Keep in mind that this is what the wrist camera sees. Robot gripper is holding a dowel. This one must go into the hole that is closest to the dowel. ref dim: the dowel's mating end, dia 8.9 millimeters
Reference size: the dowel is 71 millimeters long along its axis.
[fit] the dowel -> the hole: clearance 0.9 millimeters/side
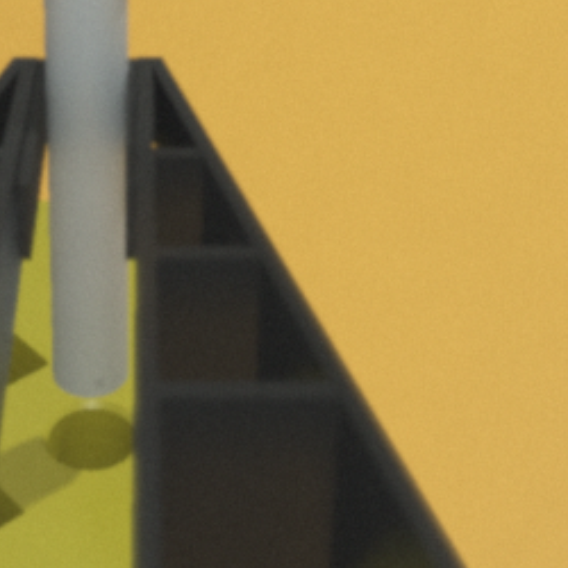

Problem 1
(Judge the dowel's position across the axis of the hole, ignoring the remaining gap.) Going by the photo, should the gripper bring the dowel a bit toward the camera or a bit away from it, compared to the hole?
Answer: A bit away from the camera, 0.8 mm.

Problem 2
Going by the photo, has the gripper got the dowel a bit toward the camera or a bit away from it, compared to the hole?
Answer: A bit toward the camera, 0.8 mm.
